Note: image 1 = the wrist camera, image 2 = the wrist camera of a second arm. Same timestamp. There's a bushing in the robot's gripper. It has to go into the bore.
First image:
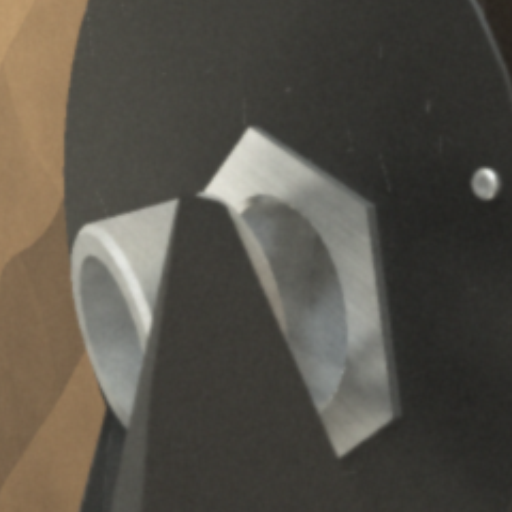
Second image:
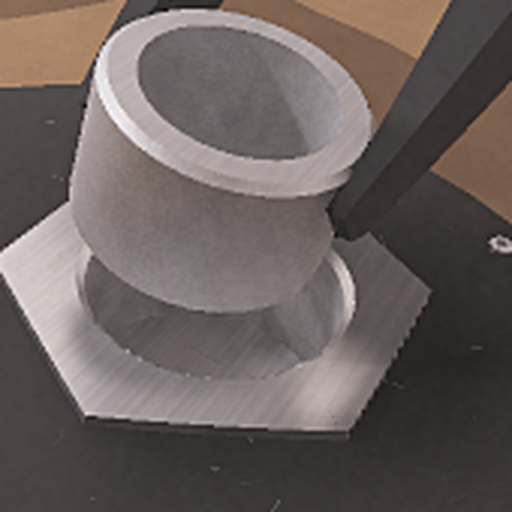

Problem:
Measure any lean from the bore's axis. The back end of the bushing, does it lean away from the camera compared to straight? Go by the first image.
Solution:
Yes

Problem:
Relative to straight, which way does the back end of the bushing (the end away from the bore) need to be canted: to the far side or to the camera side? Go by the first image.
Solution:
Camera side

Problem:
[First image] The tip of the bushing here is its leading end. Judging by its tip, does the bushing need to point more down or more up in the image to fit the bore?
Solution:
down

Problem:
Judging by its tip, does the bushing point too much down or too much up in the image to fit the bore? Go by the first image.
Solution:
up

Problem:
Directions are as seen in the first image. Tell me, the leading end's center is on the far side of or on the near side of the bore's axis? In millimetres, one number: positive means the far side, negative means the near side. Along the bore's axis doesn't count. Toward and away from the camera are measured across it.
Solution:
-3
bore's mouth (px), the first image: [272, 307]
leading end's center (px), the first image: [229, 296]
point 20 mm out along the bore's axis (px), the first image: [177, 325]
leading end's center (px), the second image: [199, 209]
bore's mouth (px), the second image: [216, 278]
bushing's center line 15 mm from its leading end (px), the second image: [226, 130]
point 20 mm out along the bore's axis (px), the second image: [232, 166]
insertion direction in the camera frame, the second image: [-0.09, 0.89, 0.46]
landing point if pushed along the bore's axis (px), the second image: [192, 265]
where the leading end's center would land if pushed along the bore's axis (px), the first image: [278, 287]

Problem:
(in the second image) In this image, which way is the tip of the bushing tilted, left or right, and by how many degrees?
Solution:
Left, 9 degrees

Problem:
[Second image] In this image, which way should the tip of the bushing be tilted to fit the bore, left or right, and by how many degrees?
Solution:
Right, 9 degrees
